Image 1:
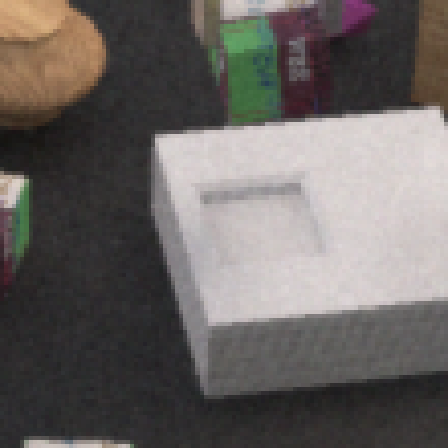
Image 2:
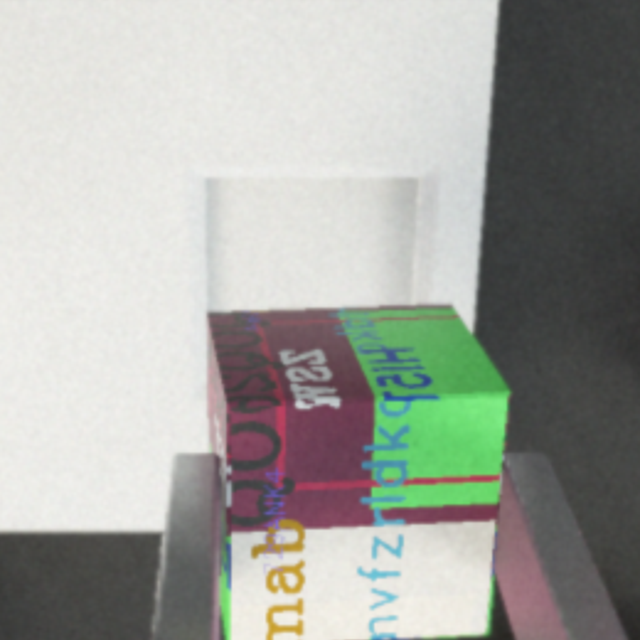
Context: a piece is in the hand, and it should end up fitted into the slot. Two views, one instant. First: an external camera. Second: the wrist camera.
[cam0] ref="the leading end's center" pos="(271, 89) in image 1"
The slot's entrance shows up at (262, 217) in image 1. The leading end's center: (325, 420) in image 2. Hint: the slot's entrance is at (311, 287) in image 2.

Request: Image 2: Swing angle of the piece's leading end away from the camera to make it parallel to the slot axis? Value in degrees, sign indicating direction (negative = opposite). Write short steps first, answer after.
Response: If it were straight, the piece would be seen about 23° from end-on
It's seen about 25° from end-on
Its rear end leans 25 - 23 = 2° further from the camera, so its leading end points nearer to the camera
Answer: 2
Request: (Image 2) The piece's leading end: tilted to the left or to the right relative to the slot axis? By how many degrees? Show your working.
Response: Leading end at (325, 420)
20 mm back along its center line: (357, 506)
If it were straight, that would be at (336, 504)
The difference has a component of 20.8 px to the right
At about 10.74 px/mm, that's 20.8 / 10.74 = 1.9 mm
Its rear end leans asin(1.9 / 20) = 5° that way, so its leading end points to the left
Answer: 5 deg left
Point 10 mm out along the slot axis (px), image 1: (264, 188)
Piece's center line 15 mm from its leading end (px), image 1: (268, 42)
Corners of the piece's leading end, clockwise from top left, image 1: (211, 67), (308, 49), (332, 112), (232, 130)
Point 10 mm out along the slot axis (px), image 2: (314, 312)
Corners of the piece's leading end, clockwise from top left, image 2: (205, 310), (450, 302), (435, 519), (208, 530)
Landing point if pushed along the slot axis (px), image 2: (310, 293)
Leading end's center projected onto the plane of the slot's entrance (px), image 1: (262, 215)
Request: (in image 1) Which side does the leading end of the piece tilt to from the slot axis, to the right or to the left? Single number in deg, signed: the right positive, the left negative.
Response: 6
